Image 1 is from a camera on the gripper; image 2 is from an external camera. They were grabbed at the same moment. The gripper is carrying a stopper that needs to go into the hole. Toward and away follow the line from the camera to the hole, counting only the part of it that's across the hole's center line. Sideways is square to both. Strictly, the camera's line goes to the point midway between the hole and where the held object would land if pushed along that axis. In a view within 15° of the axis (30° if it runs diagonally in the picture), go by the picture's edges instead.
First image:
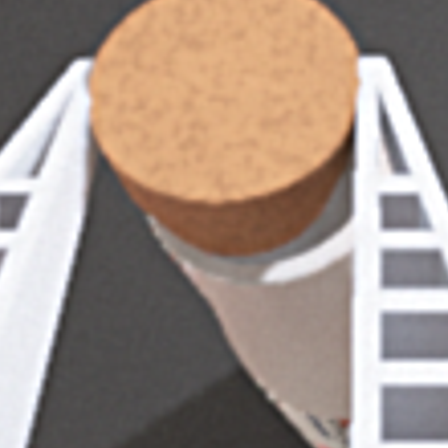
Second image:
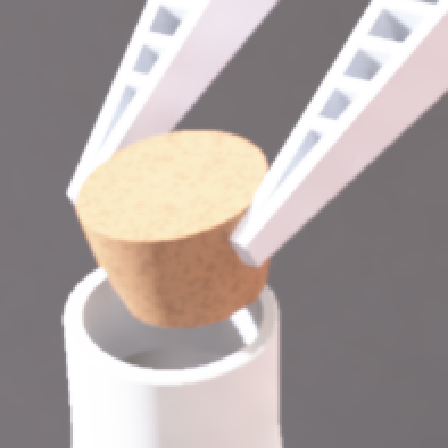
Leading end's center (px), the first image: (242,173)
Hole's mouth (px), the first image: (268,159)
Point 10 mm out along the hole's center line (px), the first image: (250,127)
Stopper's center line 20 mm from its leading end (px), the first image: (227,94)
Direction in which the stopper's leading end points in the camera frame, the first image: [0.00, 0.58, 0.82]
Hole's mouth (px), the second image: (172,312)
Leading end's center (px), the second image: (196,284)
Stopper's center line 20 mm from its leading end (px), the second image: (174,196)
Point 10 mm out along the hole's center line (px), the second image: (170,270)
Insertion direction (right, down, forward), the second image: [-0.05, 0.74, 0.67]
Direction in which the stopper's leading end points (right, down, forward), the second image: [0.14, 0.76, 0.64]
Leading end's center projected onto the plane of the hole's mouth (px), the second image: (197,305)
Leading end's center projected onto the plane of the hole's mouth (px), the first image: (251,188)

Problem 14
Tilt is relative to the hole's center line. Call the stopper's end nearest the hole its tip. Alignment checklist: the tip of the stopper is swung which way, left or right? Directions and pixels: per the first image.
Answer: left

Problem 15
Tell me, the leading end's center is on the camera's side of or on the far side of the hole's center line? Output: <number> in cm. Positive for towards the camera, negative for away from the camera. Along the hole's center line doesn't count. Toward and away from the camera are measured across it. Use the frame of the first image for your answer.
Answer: 0.29

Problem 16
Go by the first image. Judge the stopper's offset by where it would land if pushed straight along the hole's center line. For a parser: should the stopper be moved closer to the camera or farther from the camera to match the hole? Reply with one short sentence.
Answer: It should be moved farther from the camera.
